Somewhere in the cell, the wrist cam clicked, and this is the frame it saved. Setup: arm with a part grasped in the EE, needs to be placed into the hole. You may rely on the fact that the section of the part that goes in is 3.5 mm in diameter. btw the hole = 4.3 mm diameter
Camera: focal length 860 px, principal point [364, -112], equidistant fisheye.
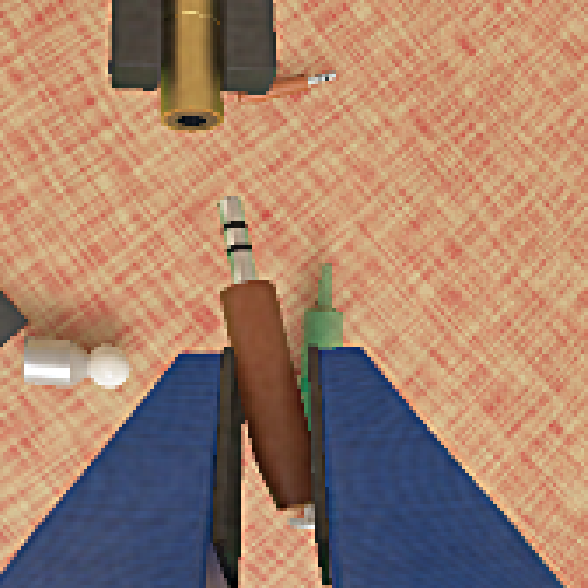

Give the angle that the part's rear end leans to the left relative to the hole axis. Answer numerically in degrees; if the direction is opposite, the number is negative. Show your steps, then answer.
Tip at [229, 199]
30 mm back along its center line: [272, 403]
If it were straight, that would be at [242, 412]
The difference has a component of 29.0 px to the right
At about 7.95 px/mm, that's 29.0 / 7.95 = 3.6 mm
Its rear end leans asin(3.6 / 30) = 7° that way, so its tip points to the left
So: -7
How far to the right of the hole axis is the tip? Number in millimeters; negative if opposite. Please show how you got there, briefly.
Tip at [229, 199], hole at [191, 120]
Gap along the axis ≈ 11.6 mm
Pushed straight in, it lands at [226, 123]
Its miss has a component of 34.1 px to the right
Scale that way ≈ 6.92 px/mm
Offset = 34.1 / 6.92 = 4.9 mm
So: 4.9
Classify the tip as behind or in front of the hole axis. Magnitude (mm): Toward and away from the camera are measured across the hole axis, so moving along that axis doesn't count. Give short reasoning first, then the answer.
Tip at [229, 199], hole at [191, 120]
Gap along the axis ≈ 11.6 mm
Pushed straight in, it lands at [226, 123]
Its miss has a component of 4.1 px away from the viewer
Scale that way ≈ 2.64 px/mm
Offset = 4.1 / 2.64 = 1.6 mm
So: behind, 1.6 mm
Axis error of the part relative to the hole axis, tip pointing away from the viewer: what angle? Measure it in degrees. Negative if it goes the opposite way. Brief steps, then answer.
If it were straight, the part would be seen about 73° from end-on
It's seen about 64° from end-on
Its rear end leans 73 - 64 = 9° toward the viewer, so its tip points away from the viewer
So: 9
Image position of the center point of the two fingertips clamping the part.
[274, 375]
